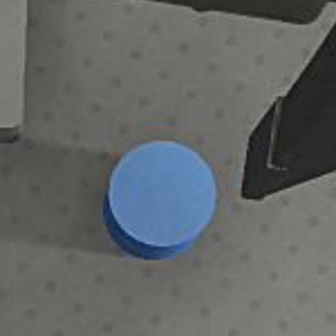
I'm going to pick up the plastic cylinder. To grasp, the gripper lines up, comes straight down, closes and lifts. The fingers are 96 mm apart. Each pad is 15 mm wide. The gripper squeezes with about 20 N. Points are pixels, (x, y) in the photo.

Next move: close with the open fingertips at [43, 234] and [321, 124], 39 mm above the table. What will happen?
The fingers miss it, and close on air.
